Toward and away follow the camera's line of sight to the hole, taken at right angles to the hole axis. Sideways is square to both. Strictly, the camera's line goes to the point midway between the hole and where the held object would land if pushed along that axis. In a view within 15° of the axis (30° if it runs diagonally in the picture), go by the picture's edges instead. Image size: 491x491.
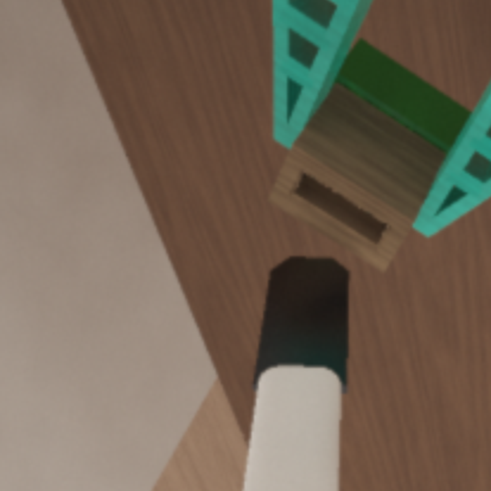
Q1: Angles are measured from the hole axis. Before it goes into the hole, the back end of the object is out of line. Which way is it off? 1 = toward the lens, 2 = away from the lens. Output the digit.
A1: 1

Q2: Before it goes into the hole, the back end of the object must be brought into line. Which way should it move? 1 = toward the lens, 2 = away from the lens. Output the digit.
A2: 2

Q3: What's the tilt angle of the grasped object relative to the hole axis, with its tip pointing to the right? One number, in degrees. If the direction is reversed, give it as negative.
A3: -11

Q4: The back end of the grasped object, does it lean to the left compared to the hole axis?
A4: no

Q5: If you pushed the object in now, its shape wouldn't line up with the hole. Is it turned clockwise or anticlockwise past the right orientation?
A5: It's turned anticlockwise past it.

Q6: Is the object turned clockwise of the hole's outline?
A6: No.

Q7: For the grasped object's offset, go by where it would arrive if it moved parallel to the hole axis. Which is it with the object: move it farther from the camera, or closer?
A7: Move it closer to the camera, 13.7 mm.

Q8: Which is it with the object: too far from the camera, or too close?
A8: Too far from the camera, 13.7 mm.
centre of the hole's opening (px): [340, 211]
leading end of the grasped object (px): [311, 258]
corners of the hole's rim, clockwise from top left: [302, 173], [387, 227], [376, 246], [293, 194]
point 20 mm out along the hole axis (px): [313, 256]
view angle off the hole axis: 32 deg
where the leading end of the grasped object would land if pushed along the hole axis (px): [312, 255]
